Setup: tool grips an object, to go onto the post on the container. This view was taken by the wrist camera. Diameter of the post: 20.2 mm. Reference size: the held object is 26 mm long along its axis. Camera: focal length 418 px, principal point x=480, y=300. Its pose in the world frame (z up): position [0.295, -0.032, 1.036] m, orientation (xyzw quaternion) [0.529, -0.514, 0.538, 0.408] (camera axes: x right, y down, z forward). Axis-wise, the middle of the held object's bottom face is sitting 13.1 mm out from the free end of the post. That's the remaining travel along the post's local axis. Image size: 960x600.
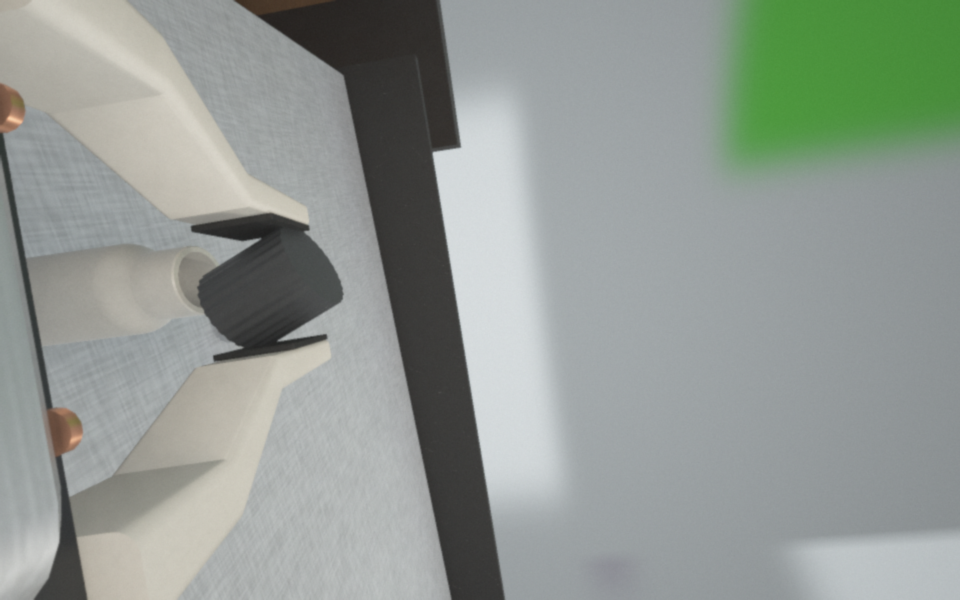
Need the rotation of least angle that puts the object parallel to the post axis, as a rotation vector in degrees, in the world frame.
[3, -23, 0]
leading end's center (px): x=237, y=311
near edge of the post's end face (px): x=174, y=282
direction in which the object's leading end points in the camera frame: [-0.86, 0.51, 0.08]
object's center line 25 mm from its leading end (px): x=312, y=265

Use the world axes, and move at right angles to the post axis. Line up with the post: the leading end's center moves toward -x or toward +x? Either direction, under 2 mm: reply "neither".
+x
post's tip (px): x=201, y=280

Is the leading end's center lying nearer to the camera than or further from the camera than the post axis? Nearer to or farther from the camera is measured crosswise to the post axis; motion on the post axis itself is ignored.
nearer
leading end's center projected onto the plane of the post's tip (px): x=194, y=316

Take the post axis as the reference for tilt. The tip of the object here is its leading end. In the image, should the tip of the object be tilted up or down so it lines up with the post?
up

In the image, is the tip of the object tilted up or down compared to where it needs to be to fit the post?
down
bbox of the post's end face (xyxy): [174, 247, 224, 313]

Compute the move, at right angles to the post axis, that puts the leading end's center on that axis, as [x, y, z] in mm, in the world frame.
[11.1, -2.8, 0.0]

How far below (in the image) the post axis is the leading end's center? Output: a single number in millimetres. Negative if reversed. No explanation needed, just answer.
10.1

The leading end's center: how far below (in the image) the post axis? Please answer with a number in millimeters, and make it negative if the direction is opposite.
10.1
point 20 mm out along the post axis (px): x=266, y=271

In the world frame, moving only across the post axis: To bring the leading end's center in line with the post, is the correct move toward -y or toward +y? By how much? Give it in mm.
-y, 2.8 mm
